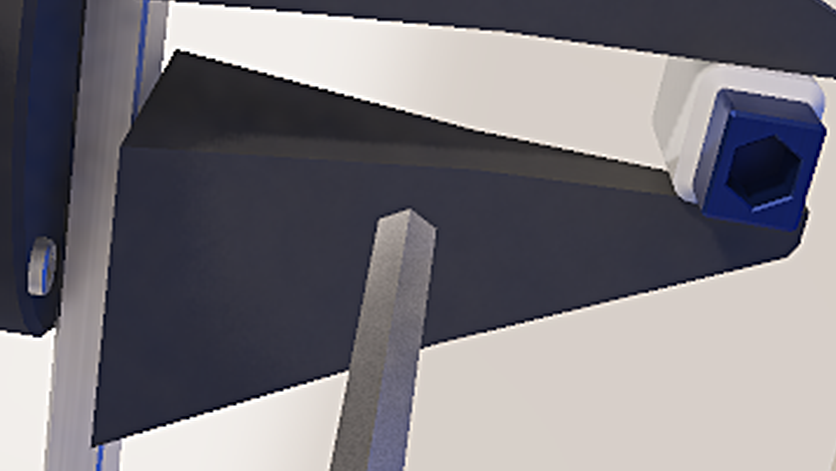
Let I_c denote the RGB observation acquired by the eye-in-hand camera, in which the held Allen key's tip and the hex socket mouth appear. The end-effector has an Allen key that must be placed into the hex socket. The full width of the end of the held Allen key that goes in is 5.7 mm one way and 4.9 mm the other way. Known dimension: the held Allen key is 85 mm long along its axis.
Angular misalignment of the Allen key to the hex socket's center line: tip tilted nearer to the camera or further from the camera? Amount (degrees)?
4.8° nearer
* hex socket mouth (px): [764, 173]
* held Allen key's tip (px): [405, 237]
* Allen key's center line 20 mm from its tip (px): [386, 349]
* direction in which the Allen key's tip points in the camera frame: [0.12, -0.59, 0.80]
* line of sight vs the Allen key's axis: 25.0°
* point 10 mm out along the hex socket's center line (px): [782, 209]
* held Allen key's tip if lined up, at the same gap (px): [779, 203]
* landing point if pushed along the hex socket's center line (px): [407, 206]
